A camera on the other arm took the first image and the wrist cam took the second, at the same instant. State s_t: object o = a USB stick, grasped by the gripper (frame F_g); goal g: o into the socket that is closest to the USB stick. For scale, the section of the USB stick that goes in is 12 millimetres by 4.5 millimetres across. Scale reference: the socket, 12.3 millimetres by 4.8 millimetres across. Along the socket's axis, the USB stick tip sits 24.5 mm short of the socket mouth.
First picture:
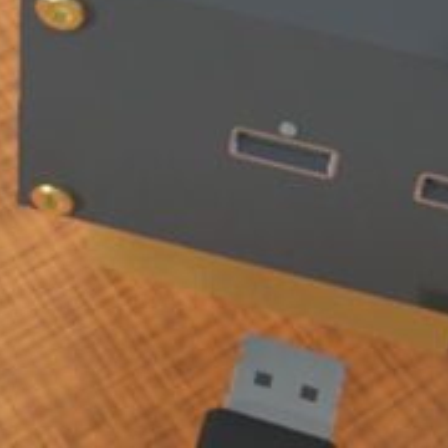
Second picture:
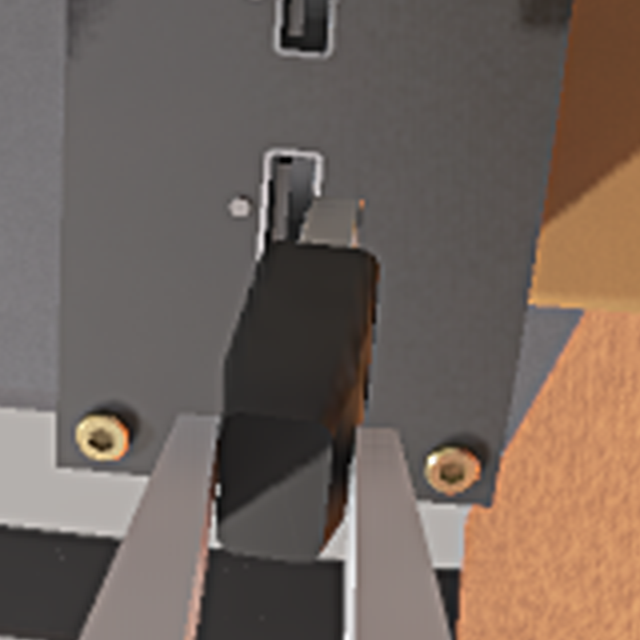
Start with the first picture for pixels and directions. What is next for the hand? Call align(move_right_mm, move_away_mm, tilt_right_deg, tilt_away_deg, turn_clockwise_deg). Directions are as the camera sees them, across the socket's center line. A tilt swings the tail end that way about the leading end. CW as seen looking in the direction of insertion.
align(-6.3, -4.3, 3, 6, 1)
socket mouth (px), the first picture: [283, 152]
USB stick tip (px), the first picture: [294, 356]
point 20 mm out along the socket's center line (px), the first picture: [252, 290]
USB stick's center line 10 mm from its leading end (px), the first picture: [275, 430]
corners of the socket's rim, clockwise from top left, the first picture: [237, 129], [334, 153], [328, 175], [233, 152]
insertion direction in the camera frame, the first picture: [0.25, -0.66, 0.71]
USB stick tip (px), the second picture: [333, 257]
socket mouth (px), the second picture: [289, 210]
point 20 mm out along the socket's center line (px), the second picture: [282, 294]
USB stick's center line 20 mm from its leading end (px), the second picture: [302, 375]
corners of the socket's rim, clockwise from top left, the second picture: [271, 153], [317, 157], [307, 265], [262, 261]
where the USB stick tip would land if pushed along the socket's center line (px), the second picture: [335, 157]
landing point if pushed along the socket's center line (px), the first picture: [328, 184]
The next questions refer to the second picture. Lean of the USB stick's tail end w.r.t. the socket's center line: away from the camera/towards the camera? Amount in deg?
3 degrees away
